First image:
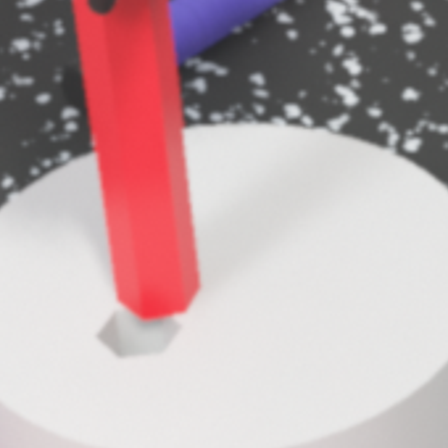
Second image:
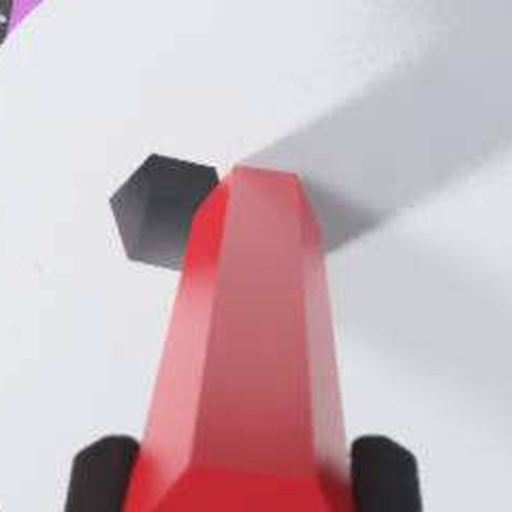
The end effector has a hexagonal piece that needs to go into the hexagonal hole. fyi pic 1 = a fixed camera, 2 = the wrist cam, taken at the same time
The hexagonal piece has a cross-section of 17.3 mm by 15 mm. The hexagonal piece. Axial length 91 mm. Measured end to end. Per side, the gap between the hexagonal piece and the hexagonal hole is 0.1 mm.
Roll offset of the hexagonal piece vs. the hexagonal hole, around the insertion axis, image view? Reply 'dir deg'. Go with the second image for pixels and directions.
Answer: ccw 6
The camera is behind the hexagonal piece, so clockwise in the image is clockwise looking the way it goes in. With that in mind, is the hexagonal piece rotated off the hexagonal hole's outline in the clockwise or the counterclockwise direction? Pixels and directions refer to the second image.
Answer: It's rotated off in the counterclockwise direction.
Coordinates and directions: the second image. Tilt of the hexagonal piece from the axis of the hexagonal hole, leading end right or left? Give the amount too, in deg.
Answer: 0°
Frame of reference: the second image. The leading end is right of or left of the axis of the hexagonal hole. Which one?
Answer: right
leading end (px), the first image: (159, 294)
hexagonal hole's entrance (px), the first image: (138, 331)
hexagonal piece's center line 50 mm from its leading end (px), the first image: (132, 87)
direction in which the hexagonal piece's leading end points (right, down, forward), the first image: [0.11, 0.79, 0.60]
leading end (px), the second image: (258, 222)
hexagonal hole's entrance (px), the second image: (171, 213)
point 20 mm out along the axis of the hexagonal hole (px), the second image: (158, 256)
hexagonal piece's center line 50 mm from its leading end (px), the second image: (250, 356)
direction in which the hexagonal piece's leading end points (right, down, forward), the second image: [0.00, -0.11, 0.99]
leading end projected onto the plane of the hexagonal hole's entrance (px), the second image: (258, 222)
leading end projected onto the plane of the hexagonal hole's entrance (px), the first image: (159, 295)
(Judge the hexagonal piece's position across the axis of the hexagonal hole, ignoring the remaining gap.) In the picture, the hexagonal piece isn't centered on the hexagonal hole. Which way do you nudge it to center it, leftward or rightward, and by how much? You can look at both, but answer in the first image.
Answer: Leftward, 5 mm
